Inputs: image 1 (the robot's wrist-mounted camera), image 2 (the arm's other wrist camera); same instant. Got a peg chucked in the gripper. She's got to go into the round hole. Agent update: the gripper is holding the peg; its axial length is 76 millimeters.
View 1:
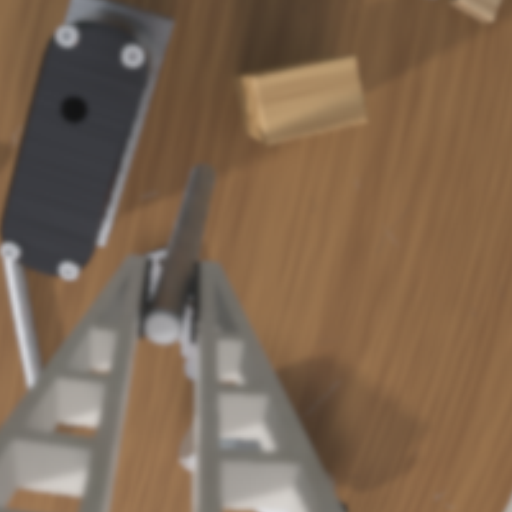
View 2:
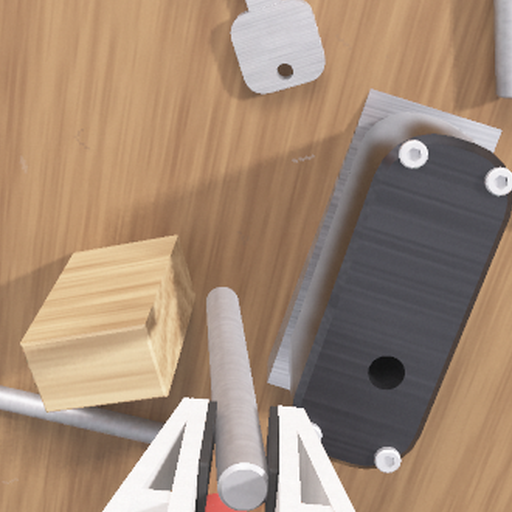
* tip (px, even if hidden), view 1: (203, 174)
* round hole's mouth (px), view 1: (73, 109)
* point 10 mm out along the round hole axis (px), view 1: (67, 118)
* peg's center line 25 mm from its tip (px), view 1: (194, 210)
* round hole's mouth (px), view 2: (386, 372)
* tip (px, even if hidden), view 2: (222, 301)
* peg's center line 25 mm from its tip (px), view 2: (227, 343)
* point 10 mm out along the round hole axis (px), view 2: (392, 393)
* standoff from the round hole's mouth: 3 mm
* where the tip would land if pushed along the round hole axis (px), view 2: (223, 296)
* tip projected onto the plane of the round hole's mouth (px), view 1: (203, 170)

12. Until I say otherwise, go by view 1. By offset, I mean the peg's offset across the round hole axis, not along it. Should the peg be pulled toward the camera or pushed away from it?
pulled

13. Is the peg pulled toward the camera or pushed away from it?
pushed

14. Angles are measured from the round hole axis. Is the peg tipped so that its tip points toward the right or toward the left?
Its tip points toward the right.

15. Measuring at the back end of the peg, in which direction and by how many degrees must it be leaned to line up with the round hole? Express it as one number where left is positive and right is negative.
-4.7°

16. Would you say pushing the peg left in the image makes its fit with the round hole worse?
No

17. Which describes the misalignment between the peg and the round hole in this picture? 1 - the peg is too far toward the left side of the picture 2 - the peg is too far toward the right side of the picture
2

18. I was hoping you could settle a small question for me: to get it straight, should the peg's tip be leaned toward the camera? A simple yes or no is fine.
No

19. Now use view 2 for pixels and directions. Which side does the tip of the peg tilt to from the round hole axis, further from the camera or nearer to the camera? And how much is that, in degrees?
0.9° further
